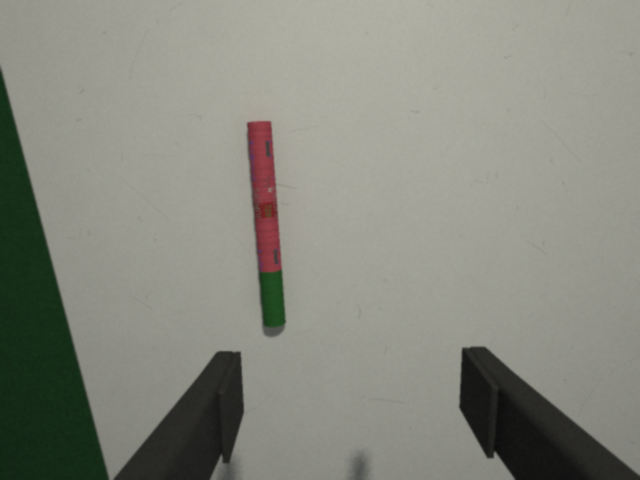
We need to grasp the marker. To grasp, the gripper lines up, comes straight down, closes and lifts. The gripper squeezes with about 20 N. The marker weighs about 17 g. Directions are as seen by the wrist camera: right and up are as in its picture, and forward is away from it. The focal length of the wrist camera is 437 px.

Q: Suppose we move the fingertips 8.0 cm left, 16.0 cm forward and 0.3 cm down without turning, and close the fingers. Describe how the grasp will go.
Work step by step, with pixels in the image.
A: Open fingertips: [169, 313] and [274, 311]
Their height above the table: 1.0 cm
Way in: a finger hits the marker at [275, 327].
Answer: A finger hits the marker on the way in.
